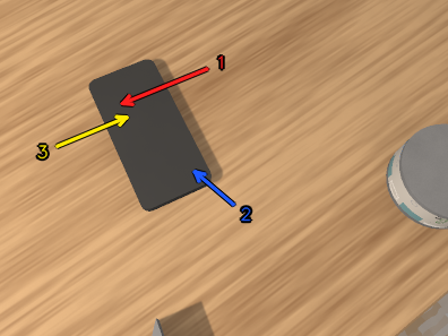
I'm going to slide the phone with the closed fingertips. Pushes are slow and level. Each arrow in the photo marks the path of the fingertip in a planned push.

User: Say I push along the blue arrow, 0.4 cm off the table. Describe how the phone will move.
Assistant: It slides along with almost no turn.
